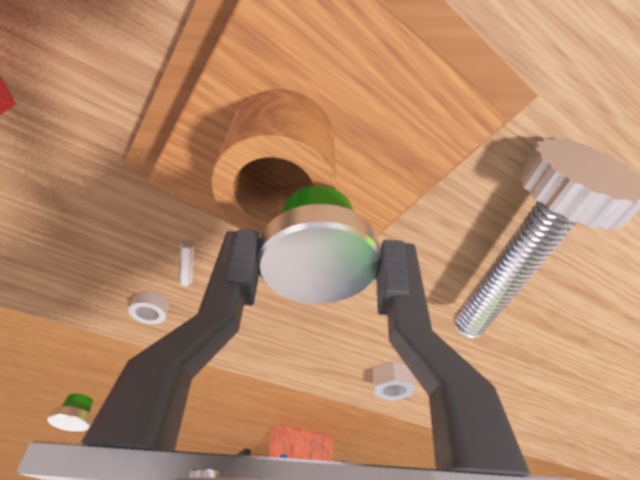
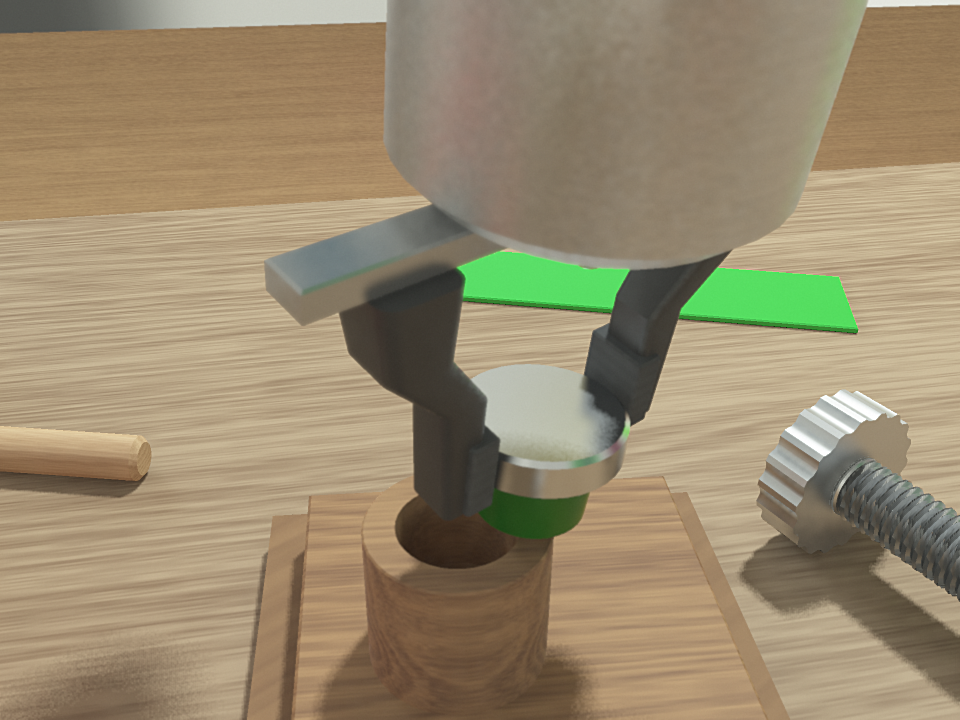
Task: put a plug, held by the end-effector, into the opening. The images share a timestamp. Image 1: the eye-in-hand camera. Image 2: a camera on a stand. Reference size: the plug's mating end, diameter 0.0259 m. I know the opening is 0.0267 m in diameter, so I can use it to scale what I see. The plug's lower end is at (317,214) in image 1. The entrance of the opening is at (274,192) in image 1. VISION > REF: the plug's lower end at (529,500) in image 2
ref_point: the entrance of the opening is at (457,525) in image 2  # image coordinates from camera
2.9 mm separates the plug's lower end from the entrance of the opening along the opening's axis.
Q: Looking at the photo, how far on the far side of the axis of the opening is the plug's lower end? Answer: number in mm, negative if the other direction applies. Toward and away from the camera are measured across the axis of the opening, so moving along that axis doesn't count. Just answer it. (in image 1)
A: 5.1
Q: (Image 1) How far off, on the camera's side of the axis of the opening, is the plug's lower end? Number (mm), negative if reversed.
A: -5.1
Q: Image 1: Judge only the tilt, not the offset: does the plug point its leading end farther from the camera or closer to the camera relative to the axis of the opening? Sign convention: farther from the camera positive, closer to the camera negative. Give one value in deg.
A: -2.7
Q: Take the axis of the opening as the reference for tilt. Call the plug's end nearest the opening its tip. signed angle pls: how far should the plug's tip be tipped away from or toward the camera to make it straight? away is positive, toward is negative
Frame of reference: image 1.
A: +2.7°
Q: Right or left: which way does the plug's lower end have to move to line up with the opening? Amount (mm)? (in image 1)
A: 15.0 mm left
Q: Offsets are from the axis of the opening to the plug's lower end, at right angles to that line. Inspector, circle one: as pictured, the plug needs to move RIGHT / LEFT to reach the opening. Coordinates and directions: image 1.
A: Left
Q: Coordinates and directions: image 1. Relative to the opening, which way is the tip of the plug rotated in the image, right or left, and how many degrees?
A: Left, 2.4 degrees
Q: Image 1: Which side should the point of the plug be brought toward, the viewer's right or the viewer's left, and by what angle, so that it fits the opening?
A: The viewer's right, 2.4°
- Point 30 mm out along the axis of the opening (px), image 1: (263,258)
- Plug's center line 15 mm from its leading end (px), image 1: (318,247)
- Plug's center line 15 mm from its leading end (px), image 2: (536,444)
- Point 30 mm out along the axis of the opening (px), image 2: (457,406)
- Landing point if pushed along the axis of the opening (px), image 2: (528,511)
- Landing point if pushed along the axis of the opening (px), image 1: (317,209)
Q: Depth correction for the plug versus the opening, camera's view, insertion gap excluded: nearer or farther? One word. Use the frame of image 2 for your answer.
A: nearer
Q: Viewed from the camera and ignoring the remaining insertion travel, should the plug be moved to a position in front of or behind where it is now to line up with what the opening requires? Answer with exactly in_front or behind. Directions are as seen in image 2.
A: in_front
